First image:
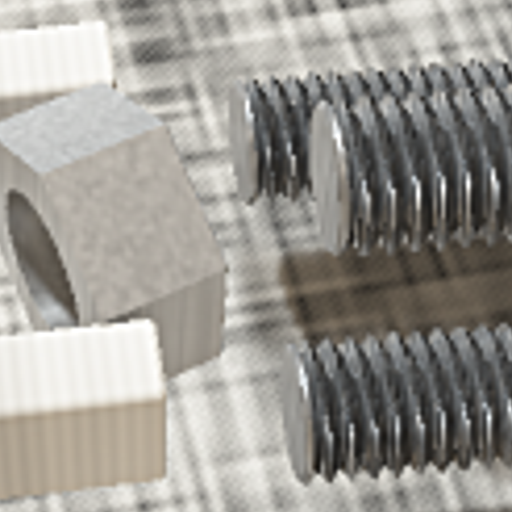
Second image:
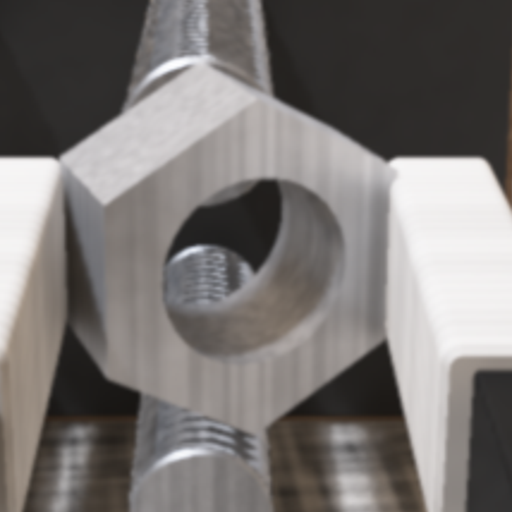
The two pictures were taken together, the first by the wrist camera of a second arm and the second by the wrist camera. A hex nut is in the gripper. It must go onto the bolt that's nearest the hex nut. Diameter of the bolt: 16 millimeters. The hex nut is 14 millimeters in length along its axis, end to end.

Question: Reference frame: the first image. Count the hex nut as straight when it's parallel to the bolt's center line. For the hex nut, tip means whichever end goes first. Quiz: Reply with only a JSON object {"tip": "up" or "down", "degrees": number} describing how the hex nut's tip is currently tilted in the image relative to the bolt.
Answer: {"tip": "up", "degrees": 17}
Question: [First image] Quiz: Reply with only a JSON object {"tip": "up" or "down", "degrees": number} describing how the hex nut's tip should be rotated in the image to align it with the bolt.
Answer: {"tip": "down", "degrees": 17}
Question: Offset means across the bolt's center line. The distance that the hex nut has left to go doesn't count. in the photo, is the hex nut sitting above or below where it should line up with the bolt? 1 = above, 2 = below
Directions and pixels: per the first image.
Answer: 2
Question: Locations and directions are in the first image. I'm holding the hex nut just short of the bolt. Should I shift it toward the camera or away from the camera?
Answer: I should shift it toward the camera.
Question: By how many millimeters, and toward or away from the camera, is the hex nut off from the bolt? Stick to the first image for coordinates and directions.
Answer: 2.7 mm away from the camera.
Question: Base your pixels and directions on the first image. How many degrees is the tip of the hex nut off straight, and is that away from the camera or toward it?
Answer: 12°, away from the camera
